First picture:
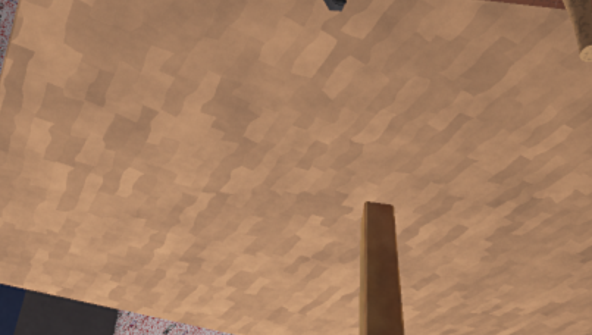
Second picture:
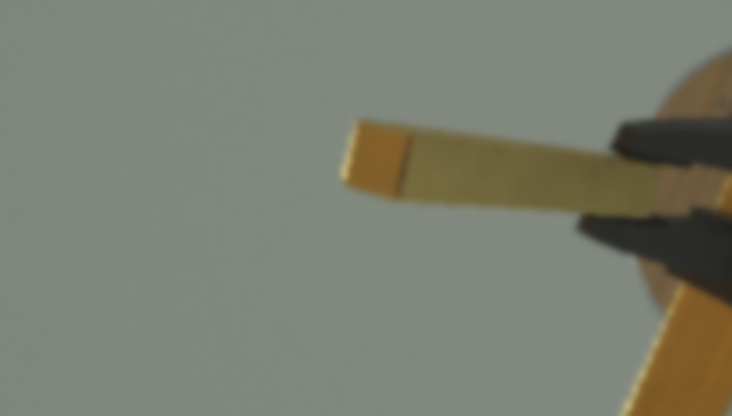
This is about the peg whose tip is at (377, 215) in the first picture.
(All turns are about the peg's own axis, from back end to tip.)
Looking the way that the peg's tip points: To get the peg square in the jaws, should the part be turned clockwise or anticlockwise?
anticlockwise
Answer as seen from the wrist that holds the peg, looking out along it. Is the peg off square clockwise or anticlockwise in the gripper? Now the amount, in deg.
clockwise, 10°
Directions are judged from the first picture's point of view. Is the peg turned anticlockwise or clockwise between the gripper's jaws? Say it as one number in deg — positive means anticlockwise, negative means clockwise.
-10
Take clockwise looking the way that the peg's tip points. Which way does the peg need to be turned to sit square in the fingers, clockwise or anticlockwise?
anticlockwise
